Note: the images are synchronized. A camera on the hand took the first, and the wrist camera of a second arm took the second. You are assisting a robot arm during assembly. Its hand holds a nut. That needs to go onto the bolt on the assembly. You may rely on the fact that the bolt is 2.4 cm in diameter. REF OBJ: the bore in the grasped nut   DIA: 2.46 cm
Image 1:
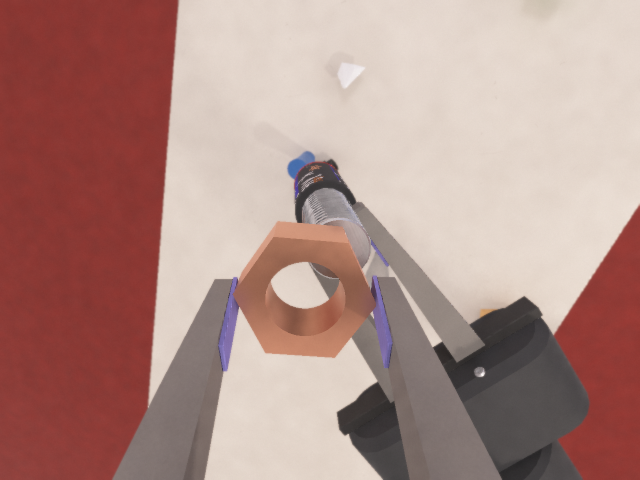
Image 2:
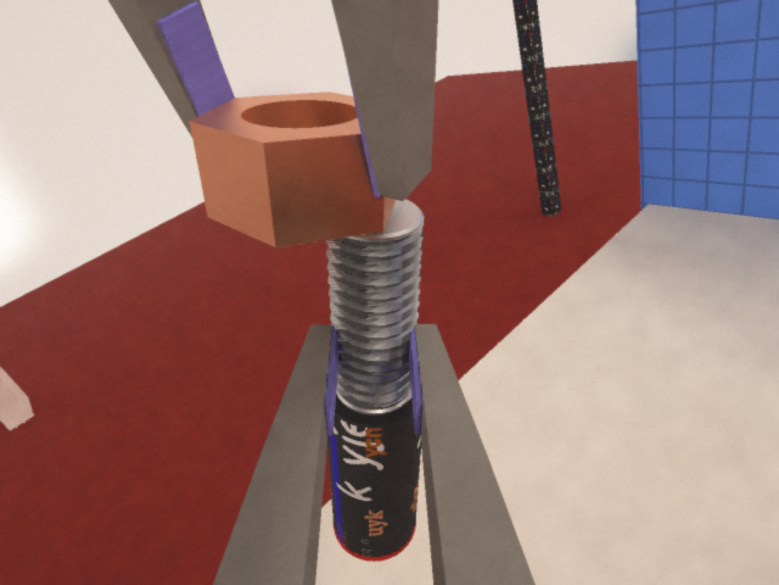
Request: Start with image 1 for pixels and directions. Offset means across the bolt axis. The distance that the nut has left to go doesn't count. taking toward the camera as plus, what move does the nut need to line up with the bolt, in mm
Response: +7 mm
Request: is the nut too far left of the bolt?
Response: yes
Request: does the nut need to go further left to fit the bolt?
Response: no
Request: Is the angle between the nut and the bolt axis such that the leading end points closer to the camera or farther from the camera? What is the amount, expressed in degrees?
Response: farther, 2°
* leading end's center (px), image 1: (305, 276)
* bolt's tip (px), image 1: (338, 249)
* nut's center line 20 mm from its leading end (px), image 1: (305, 299)
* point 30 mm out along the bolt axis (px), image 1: (349, 283)
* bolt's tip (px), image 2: (374, 212)
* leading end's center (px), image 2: (308, 204)
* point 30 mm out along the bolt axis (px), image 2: (373, 75)
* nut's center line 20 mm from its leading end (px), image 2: (301, 114)
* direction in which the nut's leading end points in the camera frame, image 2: [-0.01, 0.85, 0.53]
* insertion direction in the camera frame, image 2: [-0.02, 0.82, 0.57]
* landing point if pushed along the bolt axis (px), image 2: (309, 213)
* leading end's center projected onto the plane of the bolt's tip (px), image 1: (305, 274)
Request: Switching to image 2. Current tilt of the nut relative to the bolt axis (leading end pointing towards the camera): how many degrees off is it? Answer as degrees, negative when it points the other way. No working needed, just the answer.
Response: +2
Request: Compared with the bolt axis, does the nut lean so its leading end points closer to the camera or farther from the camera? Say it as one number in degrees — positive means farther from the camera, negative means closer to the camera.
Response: -2
